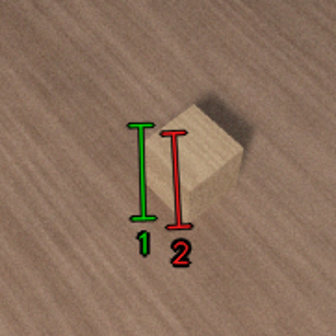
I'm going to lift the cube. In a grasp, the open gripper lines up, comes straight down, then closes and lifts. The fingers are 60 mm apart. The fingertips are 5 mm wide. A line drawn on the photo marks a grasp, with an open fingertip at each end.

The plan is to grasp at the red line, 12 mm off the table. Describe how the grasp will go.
It slips out as the fingers close.
